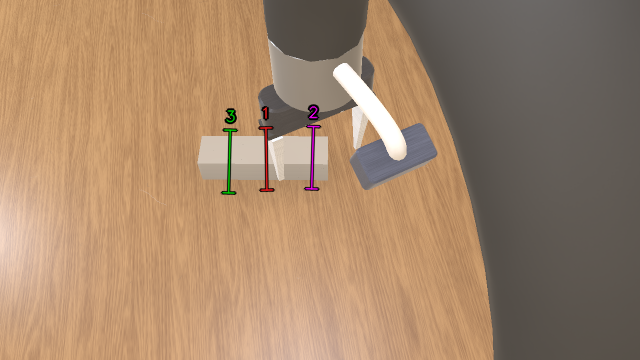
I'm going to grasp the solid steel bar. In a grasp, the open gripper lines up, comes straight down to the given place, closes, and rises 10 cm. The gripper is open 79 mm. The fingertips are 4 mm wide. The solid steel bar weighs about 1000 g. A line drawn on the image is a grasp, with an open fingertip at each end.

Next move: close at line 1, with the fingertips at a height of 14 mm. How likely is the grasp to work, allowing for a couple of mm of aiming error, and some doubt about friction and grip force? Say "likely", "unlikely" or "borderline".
likely
